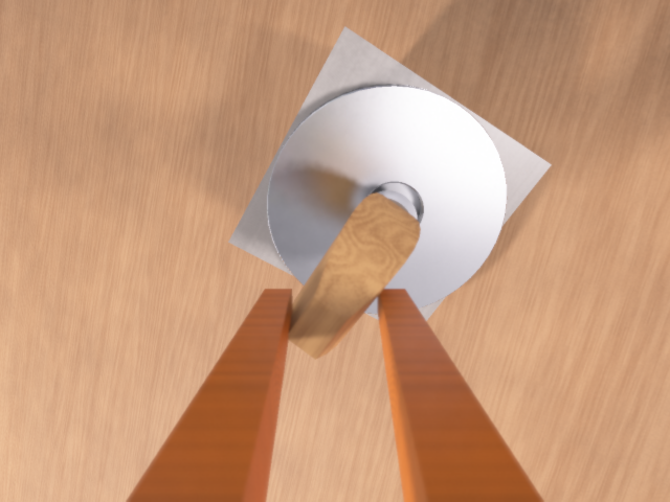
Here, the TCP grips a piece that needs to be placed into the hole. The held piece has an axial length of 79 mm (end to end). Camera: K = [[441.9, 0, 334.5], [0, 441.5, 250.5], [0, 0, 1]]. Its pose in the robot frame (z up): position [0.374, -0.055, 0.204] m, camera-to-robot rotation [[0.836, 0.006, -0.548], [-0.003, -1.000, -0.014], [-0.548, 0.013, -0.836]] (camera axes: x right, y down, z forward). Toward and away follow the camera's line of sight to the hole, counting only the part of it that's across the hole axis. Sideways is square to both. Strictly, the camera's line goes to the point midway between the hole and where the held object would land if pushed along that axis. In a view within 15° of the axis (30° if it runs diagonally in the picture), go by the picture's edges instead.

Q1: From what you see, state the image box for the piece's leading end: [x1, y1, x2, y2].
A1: [364, 191, 416, 240]

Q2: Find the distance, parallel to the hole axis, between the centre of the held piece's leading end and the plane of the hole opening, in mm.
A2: 7.1 mm

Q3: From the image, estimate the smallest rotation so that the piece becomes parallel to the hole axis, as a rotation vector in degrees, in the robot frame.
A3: [2, 18, 8]

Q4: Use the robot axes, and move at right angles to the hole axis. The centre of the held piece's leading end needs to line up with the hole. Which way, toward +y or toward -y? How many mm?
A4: 0.4 mm -y

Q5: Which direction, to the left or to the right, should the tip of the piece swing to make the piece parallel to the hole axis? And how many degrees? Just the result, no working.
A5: 19.1 degrees left

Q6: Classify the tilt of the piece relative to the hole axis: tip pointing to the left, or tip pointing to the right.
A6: right

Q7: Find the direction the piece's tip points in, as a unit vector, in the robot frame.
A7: [-0.18, 0.40, -0.90]

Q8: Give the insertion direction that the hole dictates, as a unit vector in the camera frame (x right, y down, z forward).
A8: [0.00, -0.41, 0.91]

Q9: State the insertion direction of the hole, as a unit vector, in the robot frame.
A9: [-0.50, 0.39, -0.77]

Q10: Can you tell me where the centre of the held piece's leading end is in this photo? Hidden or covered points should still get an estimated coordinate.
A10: [389, 216]

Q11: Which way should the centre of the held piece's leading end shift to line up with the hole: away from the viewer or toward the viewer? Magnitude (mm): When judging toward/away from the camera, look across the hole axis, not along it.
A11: 1.1 mm away

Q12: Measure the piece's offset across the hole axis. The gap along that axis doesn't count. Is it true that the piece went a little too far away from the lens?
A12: No

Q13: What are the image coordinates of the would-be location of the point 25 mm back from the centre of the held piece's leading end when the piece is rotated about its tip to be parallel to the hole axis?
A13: [398, 240]

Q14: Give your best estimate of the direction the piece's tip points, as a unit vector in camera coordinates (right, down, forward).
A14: [0.34, -0.42, 0.84]

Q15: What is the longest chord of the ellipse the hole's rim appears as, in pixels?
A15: 59

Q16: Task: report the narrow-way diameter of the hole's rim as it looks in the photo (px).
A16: 54

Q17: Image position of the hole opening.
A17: [392, 211]

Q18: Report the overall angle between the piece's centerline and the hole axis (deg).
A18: 19.8
